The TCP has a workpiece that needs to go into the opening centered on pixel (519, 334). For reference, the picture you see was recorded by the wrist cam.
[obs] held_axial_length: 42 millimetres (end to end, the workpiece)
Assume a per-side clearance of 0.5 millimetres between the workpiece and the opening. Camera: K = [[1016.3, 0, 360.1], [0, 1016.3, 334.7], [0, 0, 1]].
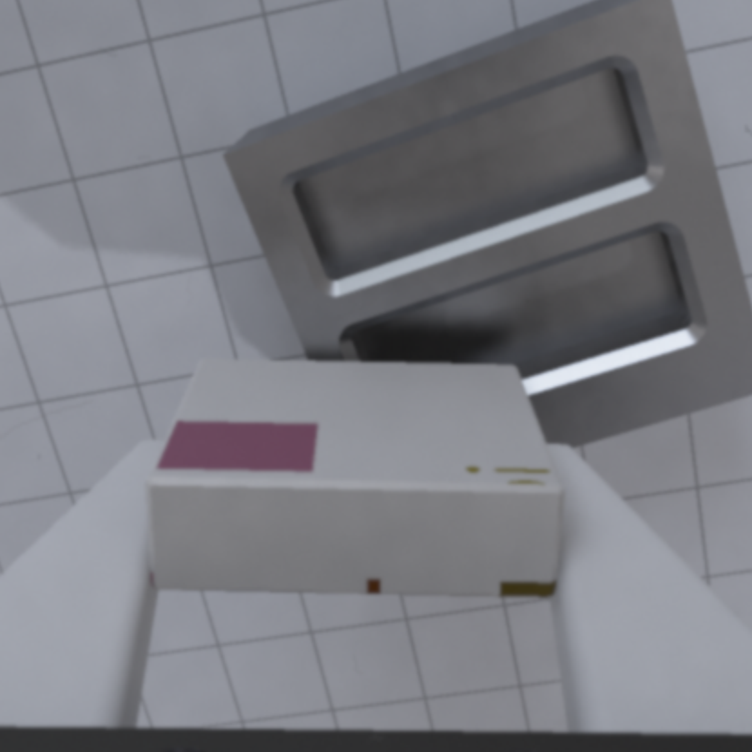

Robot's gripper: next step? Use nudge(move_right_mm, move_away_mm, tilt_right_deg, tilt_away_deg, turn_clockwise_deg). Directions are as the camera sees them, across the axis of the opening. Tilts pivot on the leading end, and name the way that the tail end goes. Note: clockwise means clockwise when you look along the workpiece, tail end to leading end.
nudge(25.8, -11.4, -3, 1, -22)
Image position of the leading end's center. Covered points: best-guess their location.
(357, 406)
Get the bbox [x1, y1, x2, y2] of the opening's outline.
[347, 231, 696, 428]
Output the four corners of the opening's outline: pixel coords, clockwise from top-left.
(347, 337), (668, 231), (696, 331), (384, 428)
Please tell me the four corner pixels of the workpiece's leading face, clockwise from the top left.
(204, 361), (512, 367), (506, 449), (206, 443)
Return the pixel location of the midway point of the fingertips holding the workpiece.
(355, 454)
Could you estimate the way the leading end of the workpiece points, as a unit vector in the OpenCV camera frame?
[0.01, -0.33, 0.95]
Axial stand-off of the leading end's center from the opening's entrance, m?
0.002 m
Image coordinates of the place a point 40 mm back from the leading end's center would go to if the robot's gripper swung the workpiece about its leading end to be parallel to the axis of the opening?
(335, 538)
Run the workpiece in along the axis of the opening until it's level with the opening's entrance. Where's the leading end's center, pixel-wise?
(358, 401)
